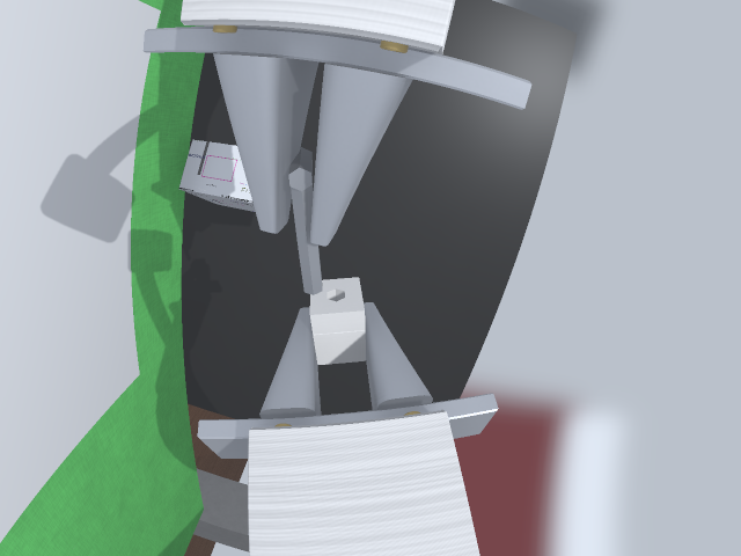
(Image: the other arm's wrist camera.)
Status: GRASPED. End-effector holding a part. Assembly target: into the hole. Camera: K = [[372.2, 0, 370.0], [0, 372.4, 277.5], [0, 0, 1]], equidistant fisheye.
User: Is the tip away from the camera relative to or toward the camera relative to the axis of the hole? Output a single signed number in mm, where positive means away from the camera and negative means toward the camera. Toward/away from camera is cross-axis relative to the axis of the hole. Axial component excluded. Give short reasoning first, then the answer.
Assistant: Tip at (313, 289), hole at (335, 295)
Gap along the axis ≈ 10.3 mm
Pushed straight in, it lands at (316, 315)
Its miss has a component of 18.6 px toward the camera
Scale that way ≈ 1.99 px/mm
Offset = 18.6 / 1.99 = 9.3 mm
=> -9.3
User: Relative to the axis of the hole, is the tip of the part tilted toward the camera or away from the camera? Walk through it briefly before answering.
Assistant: If it were straight, the part would be seen about 53° from end-on
It's seen about 51° from end-on
Its back end leans 53 - 51 = 2° toward the camera, so its tip points away from the camera
=> Away
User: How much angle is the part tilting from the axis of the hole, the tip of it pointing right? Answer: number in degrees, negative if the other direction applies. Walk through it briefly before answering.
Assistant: Tip at (313, 289)
30 mm back along its center line: (303, 195)
If it were straight, that would be at (302, 193)
The difference has a component of 0.1 px right
At about 4.01 px/mm, that's 0.1 / 4.01 = 0.0 mm
Its back end leans asin(0.0 / 30) = 0° that way
=> 0
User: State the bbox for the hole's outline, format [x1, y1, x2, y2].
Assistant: [326, 289, 345, 301]
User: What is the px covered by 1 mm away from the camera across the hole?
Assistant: 1.9
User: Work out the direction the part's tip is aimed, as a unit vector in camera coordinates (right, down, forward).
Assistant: [0.00, 0.79, 0.62]
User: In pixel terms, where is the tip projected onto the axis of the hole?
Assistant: (333, 269)
